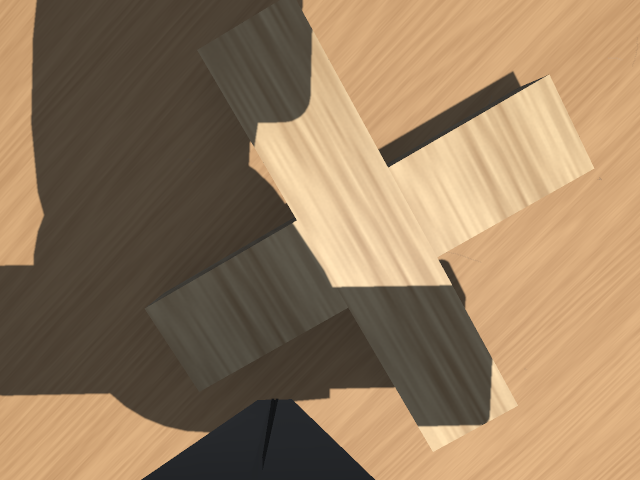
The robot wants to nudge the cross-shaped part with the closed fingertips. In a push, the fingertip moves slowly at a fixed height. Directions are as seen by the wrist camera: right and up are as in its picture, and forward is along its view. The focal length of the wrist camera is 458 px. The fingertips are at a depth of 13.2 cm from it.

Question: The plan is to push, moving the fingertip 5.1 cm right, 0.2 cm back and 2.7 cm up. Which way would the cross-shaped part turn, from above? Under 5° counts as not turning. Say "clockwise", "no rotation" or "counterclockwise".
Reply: counterclockwise

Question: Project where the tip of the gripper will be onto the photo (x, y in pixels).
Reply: [456, 317]

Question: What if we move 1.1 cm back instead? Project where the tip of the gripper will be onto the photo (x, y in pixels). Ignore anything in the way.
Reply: [271, 424]
